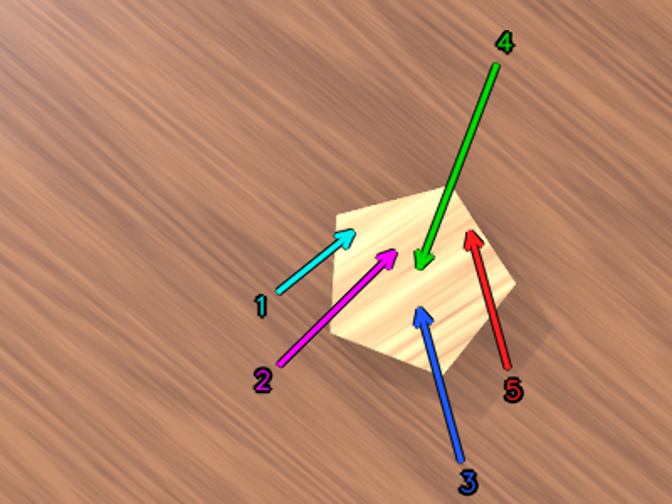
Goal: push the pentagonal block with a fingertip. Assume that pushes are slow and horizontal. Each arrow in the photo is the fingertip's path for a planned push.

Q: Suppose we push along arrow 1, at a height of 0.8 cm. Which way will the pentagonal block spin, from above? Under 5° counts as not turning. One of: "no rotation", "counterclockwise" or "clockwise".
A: clockwise
